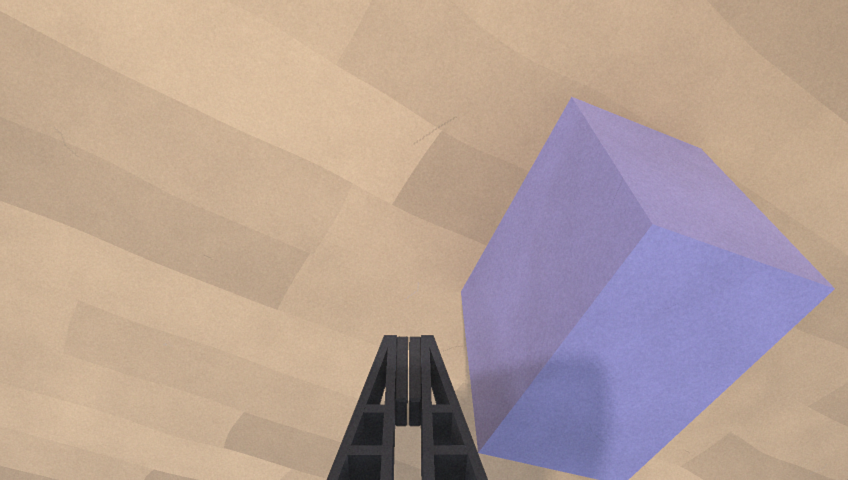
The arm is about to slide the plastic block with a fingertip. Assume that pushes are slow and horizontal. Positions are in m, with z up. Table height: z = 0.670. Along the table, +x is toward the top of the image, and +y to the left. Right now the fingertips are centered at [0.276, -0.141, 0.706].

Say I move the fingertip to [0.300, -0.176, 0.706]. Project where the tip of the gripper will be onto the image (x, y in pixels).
[586, 261]

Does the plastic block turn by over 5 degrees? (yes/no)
yes

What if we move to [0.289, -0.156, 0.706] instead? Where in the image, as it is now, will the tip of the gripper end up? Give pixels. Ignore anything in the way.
[480, 305]

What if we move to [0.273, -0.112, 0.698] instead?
[281, 337]

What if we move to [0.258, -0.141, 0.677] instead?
[411, 317]

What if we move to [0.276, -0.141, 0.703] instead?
[408, 338]

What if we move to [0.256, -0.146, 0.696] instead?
[429, 375]
